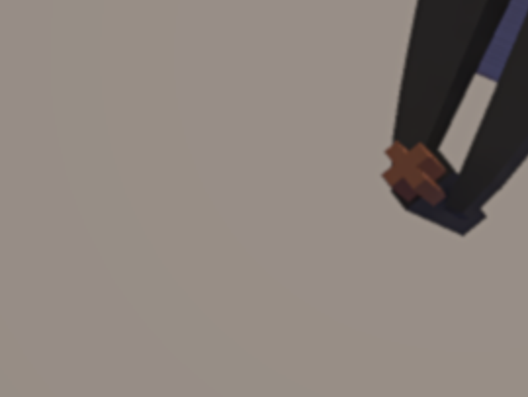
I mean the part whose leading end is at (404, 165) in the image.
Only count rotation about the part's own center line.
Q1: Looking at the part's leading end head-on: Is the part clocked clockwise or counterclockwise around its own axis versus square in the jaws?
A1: Clockwise

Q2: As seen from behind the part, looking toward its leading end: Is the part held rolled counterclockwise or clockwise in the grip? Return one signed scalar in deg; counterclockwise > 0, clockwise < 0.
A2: 27

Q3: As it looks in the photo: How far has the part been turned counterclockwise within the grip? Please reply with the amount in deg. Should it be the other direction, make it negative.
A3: -27
